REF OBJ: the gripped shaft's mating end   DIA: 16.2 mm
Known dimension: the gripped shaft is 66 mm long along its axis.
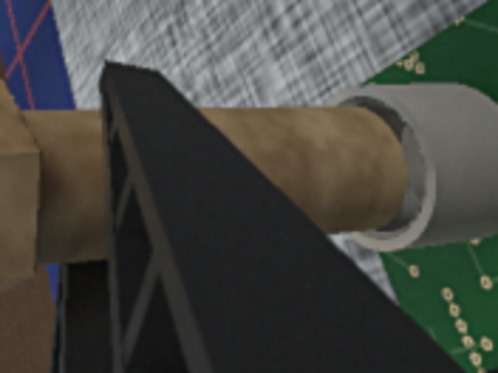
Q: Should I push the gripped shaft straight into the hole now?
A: Not yet. Tilt the gripped shaft's tail end 4° further from the camera, pivoting on its tip. Move the gripped shaft 2 mm further from the camera. Then slide it straight in.
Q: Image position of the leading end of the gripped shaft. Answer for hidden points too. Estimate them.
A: [365, 166]
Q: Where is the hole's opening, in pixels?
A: [367, 166]
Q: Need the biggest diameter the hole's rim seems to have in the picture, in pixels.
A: 133 px
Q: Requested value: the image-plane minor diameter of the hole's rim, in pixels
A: 94 px
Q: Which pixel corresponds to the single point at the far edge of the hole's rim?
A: [323, 170]
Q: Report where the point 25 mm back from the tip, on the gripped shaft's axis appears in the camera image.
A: [216, 175]
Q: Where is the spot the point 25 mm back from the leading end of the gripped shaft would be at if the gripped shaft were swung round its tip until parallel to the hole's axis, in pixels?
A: [208, 179]
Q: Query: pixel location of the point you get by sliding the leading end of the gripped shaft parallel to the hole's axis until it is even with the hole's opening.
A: [380, 165]
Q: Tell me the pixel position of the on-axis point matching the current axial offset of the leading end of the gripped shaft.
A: [352, 167]
